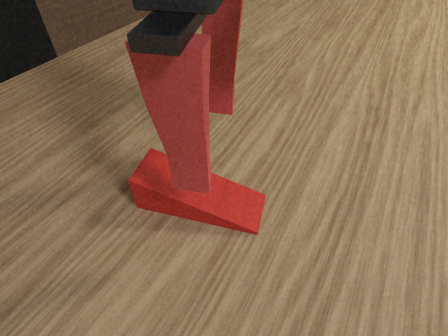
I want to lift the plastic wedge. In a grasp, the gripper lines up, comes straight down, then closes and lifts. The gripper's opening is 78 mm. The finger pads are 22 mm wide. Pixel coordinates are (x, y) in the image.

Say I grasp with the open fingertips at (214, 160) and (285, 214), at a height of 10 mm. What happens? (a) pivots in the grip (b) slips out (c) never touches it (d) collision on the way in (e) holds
b
